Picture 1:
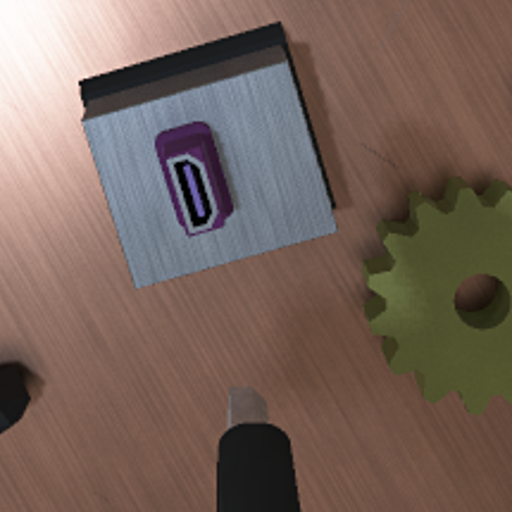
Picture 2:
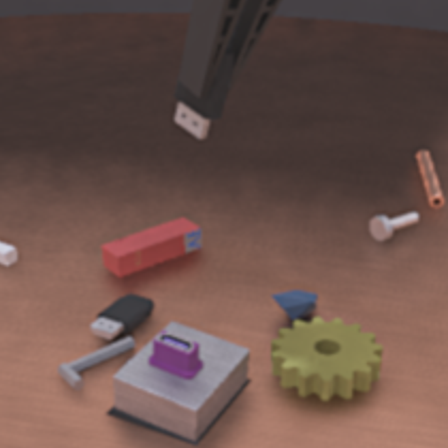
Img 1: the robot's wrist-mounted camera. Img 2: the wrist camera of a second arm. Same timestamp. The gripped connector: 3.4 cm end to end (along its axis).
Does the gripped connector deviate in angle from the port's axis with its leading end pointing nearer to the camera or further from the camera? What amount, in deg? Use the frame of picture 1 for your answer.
Nearer, 12 degrees
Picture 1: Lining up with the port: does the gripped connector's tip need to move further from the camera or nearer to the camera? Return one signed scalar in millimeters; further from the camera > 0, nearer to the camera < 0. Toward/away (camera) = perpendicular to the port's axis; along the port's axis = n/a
2.1
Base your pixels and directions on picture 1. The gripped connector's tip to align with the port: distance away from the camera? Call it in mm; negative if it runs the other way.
2.1
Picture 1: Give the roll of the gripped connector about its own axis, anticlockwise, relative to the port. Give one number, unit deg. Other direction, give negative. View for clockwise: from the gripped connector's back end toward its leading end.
-17
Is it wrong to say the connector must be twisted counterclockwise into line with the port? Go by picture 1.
No
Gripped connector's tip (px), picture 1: (246, 434)
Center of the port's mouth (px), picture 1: (194, 192)
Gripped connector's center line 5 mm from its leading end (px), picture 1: (249, 467)
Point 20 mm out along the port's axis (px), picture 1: (194, 229)
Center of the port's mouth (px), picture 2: (176, 341)
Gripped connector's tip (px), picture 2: (191, 128)
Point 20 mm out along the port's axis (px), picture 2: (177, 300)
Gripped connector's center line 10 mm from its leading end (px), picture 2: (197, 104)
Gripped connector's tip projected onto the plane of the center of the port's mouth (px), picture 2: (182, 333)
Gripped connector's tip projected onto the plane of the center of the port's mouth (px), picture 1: (221, 181)
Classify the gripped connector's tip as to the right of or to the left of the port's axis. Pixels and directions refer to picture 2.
Right
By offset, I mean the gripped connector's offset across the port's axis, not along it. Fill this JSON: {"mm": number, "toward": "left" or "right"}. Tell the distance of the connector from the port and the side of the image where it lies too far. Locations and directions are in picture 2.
{"mm": 2.5, "toward": "right"}
